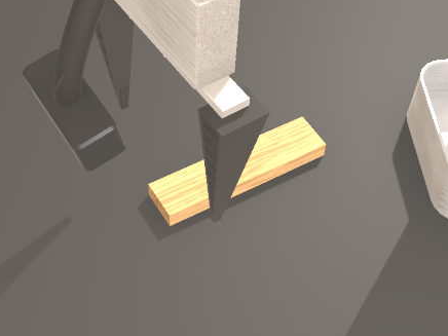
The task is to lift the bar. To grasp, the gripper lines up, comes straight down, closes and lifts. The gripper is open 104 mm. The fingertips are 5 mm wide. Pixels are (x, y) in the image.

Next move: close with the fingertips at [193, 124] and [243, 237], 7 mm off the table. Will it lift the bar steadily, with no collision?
Yes
